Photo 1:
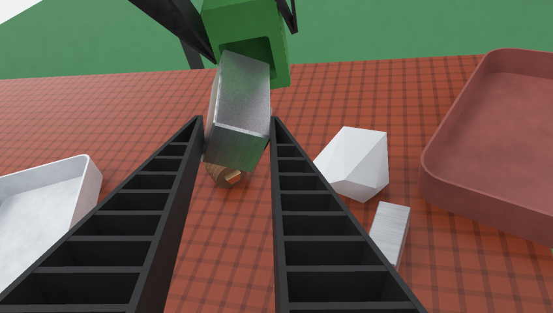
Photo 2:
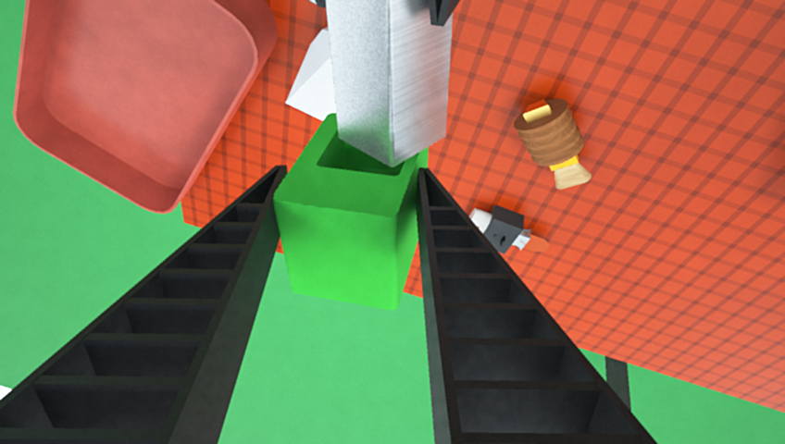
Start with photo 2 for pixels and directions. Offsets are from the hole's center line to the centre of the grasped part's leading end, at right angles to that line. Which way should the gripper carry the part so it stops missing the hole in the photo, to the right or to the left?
It should carry it to the left.
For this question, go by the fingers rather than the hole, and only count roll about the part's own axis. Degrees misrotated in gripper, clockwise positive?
+19°
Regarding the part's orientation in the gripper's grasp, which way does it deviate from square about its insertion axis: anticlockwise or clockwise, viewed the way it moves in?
Clockwise
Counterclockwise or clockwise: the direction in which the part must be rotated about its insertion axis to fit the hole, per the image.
counterclockwise
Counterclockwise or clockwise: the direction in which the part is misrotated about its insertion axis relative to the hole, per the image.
clockwise
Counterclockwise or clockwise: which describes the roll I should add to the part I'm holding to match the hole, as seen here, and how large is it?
Counterclockwise, 31°.
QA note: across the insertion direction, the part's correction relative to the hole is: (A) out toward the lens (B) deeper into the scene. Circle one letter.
A
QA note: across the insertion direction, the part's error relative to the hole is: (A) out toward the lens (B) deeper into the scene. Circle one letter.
B
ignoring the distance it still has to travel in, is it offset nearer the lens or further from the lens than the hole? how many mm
further from the lens, 4.8 mm
